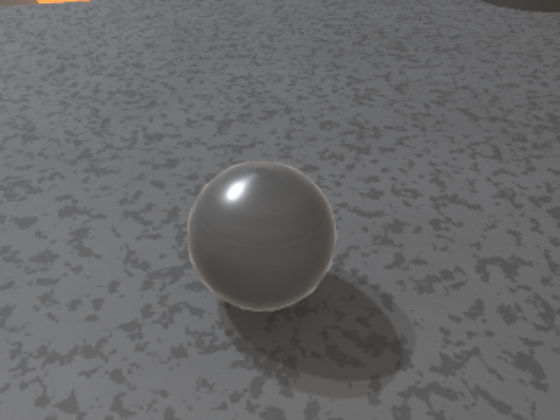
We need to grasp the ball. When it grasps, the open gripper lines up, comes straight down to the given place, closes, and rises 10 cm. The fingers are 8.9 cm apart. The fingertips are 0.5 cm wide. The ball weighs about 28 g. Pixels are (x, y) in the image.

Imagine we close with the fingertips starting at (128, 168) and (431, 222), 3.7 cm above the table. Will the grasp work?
No.
